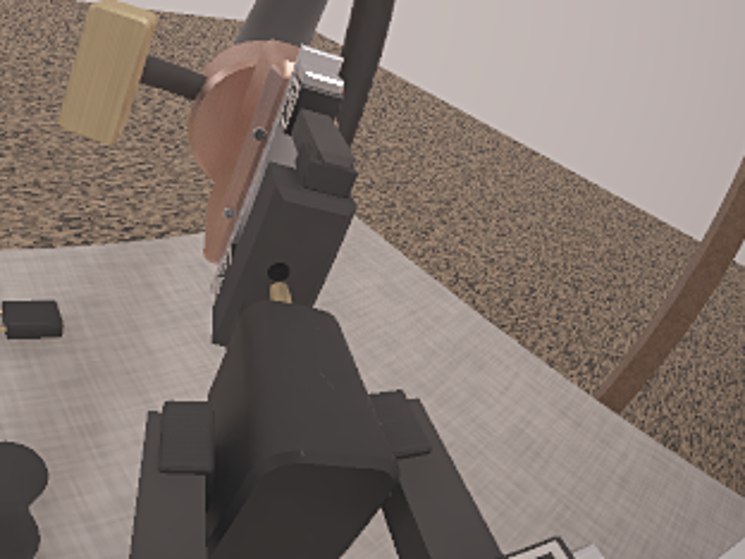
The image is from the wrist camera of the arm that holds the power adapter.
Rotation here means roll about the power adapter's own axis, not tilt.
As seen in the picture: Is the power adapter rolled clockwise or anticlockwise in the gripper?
Clockwise
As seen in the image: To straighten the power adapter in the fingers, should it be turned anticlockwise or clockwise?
Anticlockwise
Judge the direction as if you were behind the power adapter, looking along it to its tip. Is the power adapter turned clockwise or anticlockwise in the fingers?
Clockwise
